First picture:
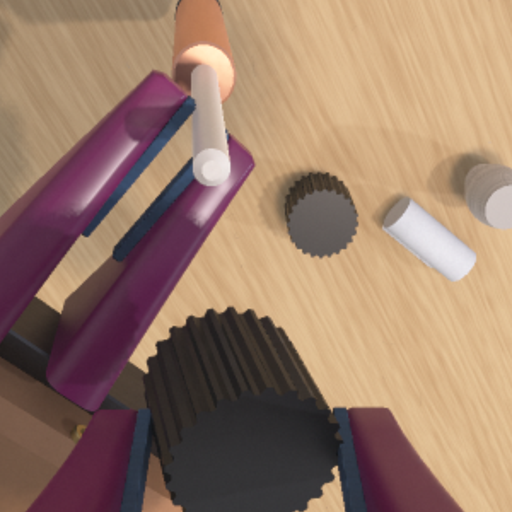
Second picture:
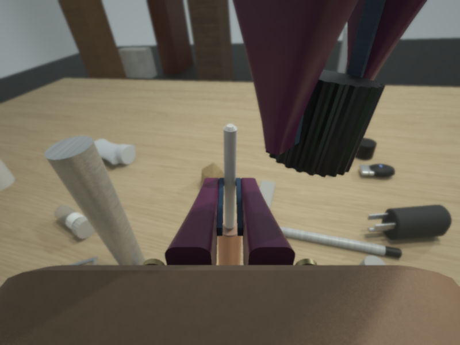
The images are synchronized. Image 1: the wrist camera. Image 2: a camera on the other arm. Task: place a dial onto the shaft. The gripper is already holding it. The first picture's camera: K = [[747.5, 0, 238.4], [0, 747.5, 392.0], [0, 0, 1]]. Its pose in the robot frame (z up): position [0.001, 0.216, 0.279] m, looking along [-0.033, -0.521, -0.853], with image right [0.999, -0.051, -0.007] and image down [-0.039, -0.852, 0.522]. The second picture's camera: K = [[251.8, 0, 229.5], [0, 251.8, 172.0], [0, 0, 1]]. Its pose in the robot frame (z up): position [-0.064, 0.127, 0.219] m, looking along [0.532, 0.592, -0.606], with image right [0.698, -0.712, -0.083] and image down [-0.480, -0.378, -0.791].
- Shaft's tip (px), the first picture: [211, 170]
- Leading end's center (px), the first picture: [221, 376]
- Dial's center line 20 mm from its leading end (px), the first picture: [251, 453]
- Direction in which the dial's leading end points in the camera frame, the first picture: [-0.23, -0.55, 0.80]
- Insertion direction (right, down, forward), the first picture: [-0.06, -0.57, 0.82]
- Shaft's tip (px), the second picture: [230, 125]
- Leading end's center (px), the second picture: [306, 154]
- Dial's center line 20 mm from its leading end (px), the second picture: [328, 85]
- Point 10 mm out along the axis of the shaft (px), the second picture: [230, 99]
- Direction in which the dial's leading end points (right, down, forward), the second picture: [-0.13, 0.86, 0.50]
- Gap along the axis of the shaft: 2.3 mm
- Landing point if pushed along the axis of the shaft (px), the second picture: [305, 161]
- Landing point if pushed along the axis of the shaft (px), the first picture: [220, 368]
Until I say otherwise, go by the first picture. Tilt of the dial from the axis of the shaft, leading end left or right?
Left
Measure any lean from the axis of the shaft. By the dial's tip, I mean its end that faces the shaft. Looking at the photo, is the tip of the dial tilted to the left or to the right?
To the left.
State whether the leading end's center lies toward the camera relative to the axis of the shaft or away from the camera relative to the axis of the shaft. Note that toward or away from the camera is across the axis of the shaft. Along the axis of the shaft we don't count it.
Away
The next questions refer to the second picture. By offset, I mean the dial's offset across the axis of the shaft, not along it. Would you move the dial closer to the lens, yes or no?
No
